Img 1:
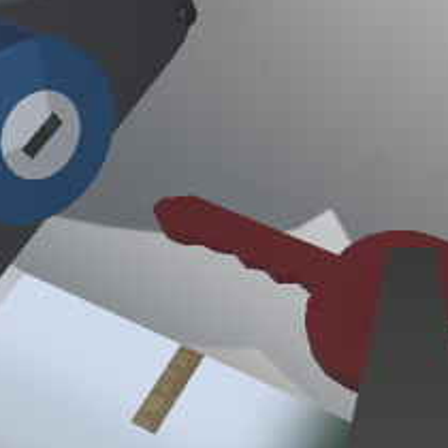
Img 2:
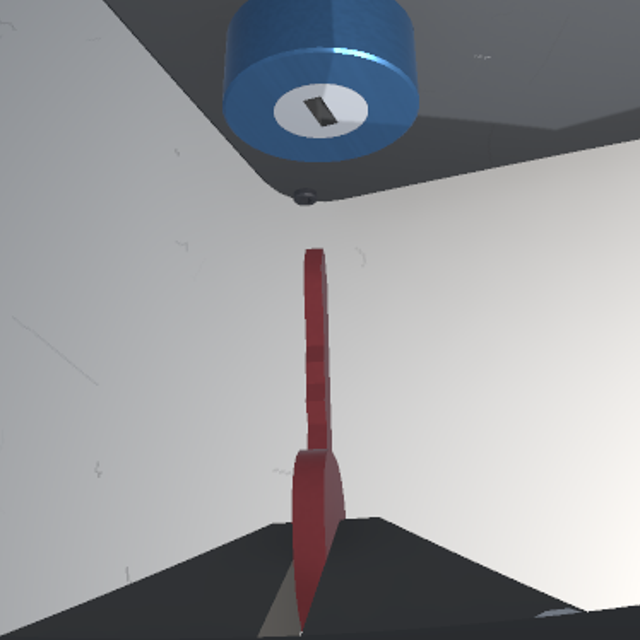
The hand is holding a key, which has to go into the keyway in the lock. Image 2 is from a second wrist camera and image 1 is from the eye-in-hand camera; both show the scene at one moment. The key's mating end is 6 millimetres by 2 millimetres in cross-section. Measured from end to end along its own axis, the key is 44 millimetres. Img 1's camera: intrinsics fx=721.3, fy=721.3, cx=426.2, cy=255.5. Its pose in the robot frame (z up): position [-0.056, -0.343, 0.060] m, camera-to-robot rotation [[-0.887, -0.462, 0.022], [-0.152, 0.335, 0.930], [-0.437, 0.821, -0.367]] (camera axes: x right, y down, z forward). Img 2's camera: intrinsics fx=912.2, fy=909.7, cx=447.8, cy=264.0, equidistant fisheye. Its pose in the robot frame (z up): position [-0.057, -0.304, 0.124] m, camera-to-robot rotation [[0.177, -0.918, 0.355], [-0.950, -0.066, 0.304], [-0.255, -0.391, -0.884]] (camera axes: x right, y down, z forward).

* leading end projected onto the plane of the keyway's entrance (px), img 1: [27, 152]
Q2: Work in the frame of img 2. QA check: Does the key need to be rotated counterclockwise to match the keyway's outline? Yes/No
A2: Yes
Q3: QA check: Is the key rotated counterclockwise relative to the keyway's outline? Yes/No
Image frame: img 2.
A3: No
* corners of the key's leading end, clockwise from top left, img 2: [305, 249], [322, 247], [324, 254], [307, 256]
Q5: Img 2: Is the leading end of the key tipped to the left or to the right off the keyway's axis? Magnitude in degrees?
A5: 0°
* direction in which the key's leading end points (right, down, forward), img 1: [-0.90, -0.36, 0.26]
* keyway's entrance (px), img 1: [42, 135]
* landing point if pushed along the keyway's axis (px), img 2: [313, 99]
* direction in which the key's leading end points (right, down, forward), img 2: [-0.07, -0.91, 0.42]
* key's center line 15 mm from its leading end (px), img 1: [263, 252]
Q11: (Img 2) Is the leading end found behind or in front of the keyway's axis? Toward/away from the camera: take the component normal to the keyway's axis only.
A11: in front
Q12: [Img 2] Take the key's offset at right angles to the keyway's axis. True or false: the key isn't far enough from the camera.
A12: True
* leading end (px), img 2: [315, 252]
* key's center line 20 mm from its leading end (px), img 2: [318, 423]
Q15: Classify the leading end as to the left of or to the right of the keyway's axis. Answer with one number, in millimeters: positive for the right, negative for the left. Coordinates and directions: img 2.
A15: -1.0
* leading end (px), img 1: [158, 208]
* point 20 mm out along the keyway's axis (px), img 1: [164, 186]
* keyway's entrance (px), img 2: [321, 111]
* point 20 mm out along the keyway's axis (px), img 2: [323, 252]
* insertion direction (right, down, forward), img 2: [-0.08, -0.90, 0.42]
